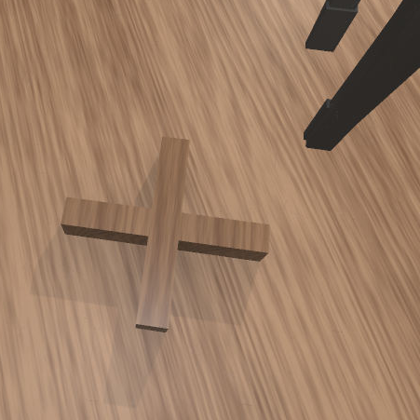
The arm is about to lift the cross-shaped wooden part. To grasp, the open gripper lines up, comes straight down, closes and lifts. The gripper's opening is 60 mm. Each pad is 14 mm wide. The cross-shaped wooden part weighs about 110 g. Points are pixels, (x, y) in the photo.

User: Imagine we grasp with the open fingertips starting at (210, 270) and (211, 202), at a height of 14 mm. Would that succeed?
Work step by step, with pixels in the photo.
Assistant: Way in: clear.
The fingers overlap it by 11 mm from their tips.
Width at the pads: 25 mm
Once gripped, the pads press on it head-on.
Weight: about 110 g
Center of mass: (163, 229), 39 mm horizontally from the middle of where it's gripped
The pads can hold that.
Answer: Yes.
